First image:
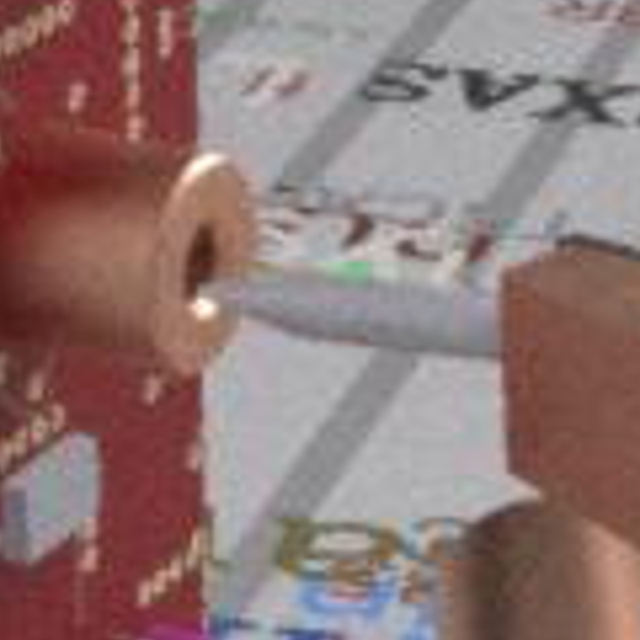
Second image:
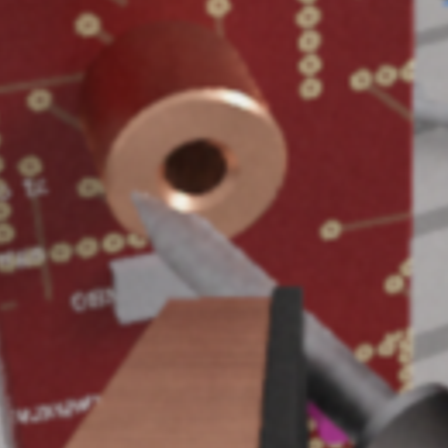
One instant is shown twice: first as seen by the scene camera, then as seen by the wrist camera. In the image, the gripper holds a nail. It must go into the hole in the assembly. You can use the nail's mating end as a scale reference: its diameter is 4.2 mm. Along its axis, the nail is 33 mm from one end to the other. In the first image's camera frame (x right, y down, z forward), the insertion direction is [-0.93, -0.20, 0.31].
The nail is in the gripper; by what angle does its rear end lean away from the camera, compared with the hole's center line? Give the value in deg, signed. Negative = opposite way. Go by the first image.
+20

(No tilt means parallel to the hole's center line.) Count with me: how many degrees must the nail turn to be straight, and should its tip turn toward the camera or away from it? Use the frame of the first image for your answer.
20 degrees, away from the camera.

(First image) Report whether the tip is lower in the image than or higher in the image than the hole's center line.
Lower

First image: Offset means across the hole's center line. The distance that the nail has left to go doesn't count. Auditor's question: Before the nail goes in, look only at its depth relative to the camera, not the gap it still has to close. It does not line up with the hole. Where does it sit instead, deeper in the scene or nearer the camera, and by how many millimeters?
Nearer the camera, 5 mm

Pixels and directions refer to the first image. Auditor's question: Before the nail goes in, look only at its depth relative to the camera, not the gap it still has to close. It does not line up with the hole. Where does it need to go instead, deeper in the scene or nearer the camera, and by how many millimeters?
Deeper in the scene, 5 mm

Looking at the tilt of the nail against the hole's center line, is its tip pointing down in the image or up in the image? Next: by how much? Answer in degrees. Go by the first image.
Down, 4°

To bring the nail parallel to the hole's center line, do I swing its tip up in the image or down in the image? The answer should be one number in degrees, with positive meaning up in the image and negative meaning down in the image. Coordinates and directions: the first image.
+4

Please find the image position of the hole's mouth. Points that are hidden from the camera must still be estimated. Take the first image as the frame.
[208, 266]

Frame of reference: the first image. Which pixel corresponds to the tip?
[198, 291]

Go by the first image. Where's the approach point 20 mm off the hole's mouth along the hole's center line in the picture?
[501, 323]

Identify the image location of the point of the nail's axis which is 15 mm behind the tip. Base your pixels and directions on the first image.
[443, 321]

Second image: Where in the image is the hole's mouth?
[198, 174]

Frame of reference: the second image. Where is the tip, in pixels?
[133, 194]

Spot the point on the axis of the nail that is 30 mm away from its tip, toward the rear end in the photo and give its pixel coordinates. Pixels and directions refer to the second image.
[387, 430]

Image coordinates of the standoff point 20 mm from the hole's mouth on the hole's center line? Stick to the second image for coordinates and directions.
[267, 329]

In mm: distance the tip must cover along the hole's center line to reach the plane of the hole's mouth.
2 mm

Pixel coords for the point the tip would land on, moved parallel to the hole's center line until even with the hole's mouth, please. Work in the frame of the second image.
[128, 179]

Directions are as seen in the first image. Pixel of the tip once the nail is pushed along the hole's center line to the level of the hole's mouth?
[167, 285]

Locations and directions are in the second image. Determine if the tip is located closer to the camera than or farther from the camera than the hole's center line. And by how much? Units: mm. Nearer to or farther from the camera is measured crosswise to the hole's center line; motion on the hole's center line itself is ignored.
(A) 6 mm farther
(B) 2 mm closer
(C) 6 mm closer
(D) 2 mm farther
B

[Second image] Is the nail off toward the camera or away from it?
toward
